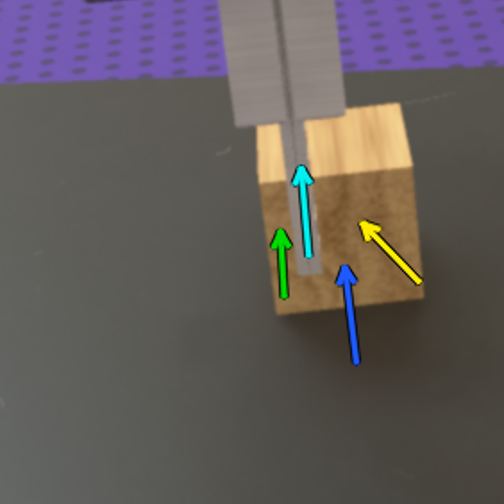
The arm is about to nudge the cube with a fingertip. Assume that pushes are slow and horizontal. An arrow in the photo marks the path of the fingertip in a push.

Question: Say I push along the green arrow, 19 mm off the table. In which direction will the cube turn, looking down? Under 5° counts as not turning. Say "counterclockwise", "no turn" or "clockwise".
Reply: clockwise
